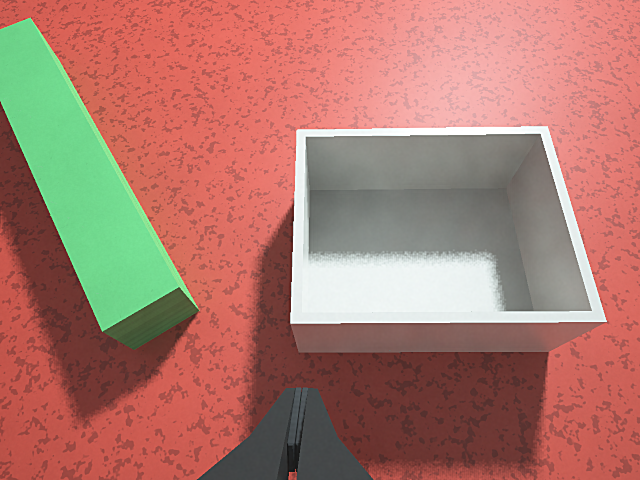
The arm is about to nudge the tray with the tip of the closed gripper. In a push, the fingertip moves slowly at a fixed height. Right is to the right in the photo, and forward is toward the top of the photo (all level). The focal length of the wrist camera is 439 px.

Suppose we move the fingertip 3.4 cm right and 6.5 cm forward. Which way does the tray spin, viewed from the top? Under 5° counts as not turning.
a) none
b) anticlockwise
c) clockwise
c
